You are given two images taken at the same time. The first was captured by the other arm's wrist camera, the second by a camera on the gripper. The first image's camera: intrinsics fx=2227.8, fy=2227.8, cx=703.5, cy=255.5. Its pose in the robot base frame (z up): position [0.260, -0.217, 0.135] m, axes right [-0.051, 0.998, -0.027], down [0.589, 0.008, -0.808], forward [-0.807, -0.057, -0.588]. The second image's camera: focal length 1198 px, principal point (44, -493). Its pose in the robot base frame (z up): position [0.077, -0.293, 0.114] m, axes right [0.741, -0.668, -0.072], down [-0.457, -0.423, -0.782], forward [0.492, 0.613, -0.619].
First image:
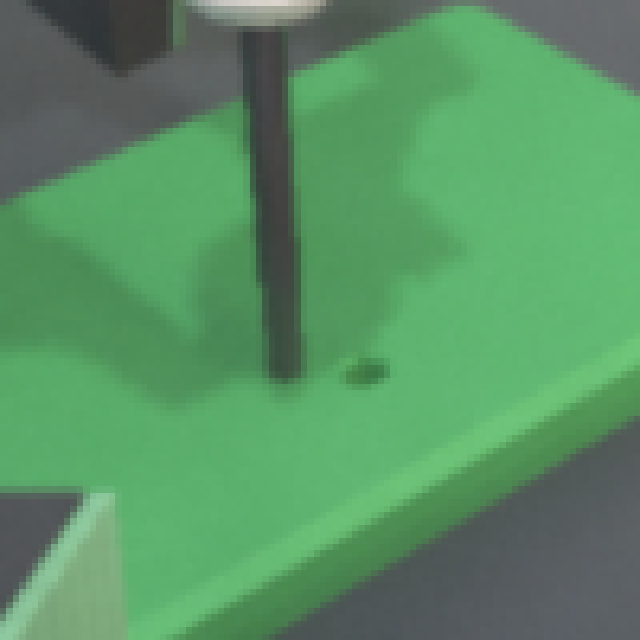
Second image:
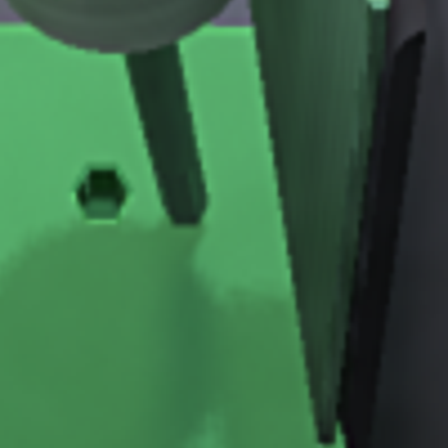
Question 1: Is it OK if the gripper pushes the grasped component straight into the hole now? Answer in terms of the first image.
No. Tilt the grasped component's rear end 4.9 deg left and 2.5 deg closer to the camera, pivoting on its bottom. Shift the grasped component 6.9 mm right and 1.7 mm farther from the camera. Then guide it straight in.
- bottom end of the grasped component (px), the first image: (285, 372)
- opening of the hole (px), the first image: (363, 370)
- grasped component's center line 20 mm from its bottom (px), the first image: (272, 181)
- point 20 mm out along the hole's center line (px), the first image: (336, 189)
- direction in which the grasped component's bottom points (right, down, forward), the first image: [-0.05, 0.84, 0.54]
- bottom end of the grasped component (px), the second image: (185, 205)
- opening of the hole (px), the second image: (101, 192)
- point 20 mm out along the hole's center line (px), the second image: (90, 75)
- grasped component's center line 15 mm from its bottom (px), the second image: (165, 117)
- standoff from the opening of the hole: 2.5 mm
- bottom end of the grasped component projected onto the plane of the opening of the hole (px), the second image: (185, 218)
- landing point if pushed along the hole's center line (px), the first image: (289, 394)
